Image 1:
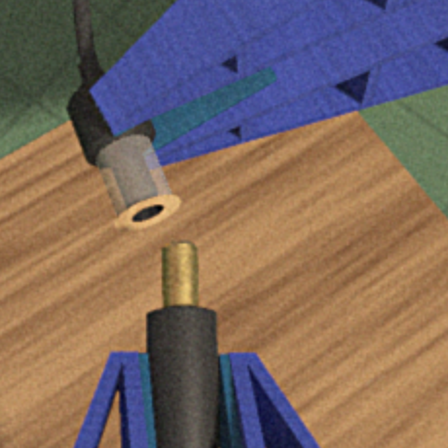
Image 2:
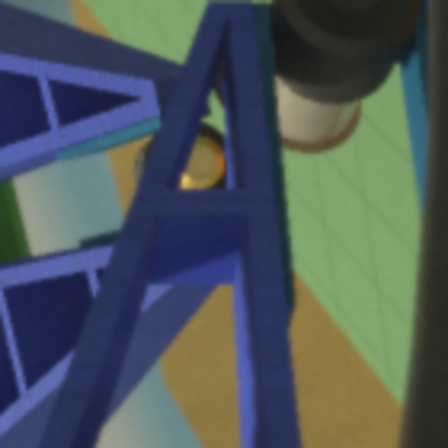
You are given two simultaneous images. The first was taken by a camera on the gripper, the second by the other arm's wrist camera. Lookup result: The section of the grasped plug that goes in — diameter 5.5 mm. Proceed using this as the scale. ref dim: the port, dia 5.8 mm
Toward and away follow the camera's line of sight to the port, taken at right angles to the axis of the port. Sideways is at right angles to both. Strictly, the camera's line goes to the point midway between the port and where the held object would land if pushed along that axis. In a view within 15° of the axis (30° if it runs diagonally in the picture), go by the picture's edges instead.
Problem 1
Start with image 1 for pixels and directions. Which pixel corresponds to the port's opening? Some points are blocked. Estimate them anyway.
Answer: (147, 213)

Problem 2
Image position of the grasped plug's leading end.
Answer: (179, 243)

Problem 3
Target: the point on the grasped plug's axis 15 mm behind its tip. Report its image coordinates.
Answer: (181, 340)

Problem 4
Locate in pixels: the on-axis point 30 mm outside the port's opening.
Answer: (214, 379)

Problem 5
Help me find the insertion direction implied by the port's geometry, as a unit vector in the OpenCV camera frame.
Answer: [-0.31, -0.91, 0.28]

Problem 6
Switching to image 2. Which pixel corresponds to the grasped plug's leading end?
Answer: (199, 162)

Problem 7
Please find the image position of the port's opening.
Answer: (304, 100)

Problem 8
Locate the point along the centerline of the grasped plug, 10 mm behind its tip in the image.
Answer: (190, 165)

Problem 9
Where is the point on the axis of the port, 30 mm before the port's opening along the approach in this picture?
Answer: (261, 205)

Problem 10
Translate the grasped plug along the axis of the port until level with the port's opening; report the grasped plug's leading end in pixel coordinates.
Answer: (210, 123)

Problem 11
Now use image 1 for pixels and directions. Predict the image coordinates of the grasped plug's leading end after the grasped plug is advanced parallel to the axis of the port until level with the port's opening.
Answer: (155, 185)

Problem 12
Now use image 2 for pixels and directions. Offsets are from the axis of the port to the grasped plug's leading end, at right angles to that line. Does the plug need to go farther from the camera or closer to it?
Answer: Farther from the camera, by 5.9 mm.

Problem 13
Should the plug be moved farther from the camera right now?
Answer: Yes

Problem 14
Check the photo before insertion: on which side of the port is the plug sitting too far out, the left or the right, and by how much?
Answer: The left, 8.0 mm

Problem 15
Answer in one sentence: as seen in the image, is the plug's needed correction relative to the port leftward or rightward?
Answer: Its needed correction is rightward.

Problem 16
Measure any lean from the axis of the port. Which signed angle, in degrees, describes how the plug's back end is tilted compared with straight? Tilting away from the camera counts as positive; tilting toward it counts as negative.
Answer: +19°

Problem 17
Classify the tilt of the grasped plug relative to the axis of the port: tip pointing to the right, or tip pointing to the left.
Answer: Right
